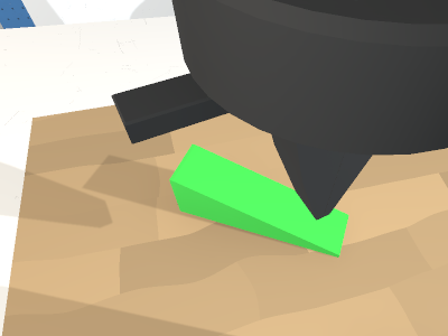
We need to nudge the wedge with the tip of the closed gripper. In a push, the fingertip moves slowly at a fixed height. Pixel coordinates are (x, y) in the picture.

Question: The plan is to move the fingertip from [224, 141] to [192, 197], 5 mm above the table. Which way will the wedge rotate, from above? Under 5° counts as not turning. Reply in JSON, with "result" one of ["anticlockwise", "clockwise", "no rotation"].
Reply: {"result": "anticlockwise"}
